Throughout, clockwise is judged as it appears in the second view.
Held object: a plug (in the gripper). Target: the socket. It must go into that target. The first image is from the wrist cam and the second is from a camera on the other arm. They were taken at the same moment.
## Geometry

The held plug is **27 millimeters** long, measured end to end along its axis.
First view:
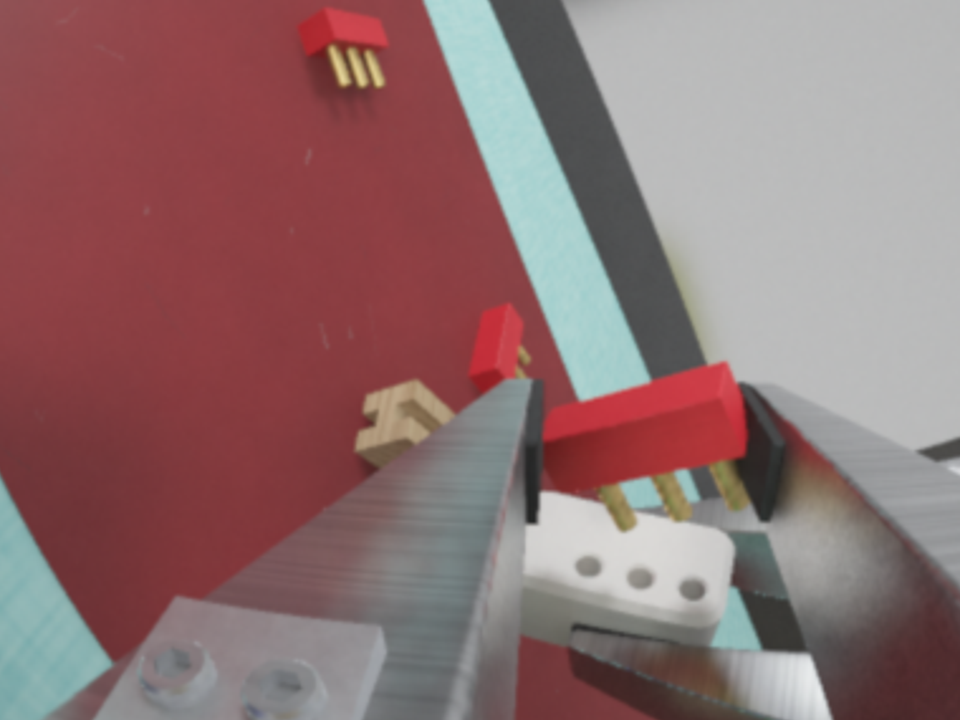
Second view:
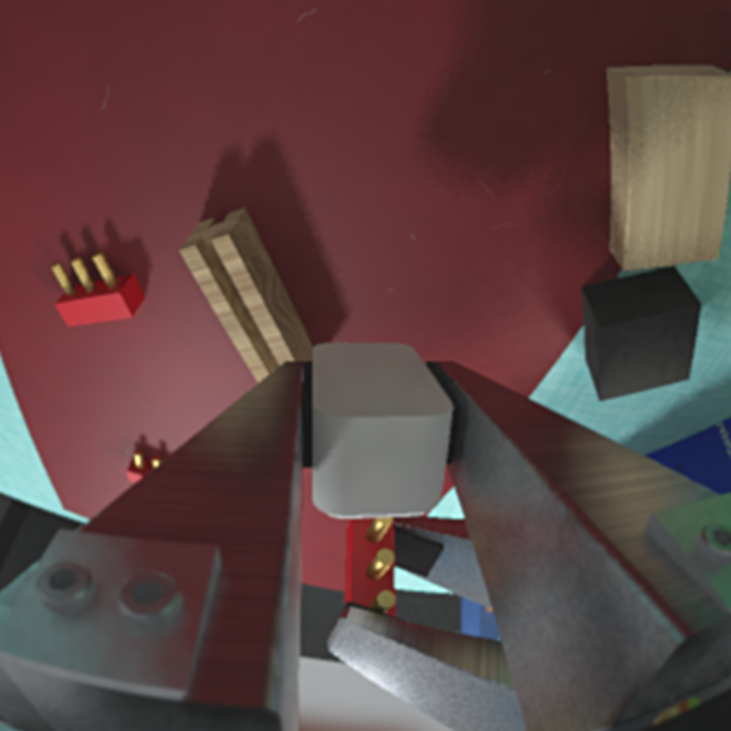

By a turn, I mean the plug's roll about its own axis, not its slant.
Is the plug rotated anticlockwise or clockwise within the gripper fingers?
anticlockwise
